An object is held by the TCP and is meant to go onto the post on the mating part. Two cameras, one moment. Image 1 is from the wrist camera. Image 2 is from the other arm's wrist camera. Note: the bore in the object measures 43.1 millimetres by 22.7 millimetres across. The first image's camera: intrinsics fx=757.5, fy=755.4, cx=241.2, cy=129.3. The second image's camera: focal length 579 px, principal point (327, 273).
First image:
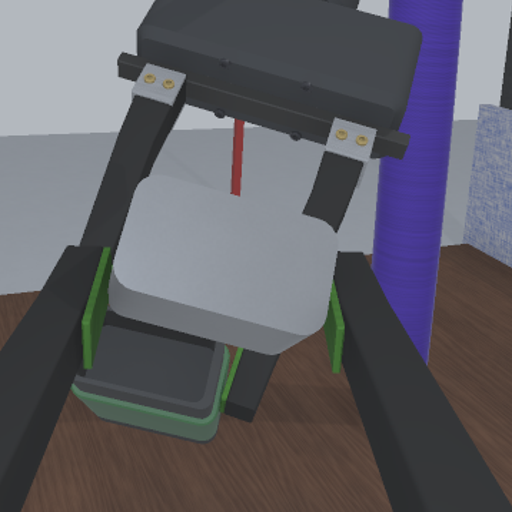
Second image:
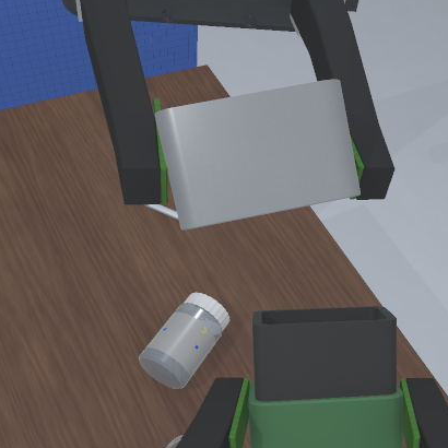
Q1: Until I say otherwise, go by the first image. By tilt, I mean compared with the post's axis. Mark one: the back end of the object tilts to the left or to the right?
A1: right

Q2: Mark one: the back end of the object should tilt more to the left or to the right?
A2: left

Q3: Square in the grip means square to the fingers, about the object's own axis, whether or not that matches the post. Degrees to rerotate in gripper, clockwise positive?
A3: -11.9°

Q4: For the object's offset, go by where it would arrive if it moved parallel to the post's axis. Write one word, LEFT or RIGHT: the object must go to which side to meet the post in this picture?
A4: LEFT

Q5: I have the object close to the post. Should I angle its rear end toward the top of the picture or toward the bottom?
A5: Top

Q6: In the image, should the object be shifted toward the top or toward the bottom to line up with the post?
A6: Toward the bottom
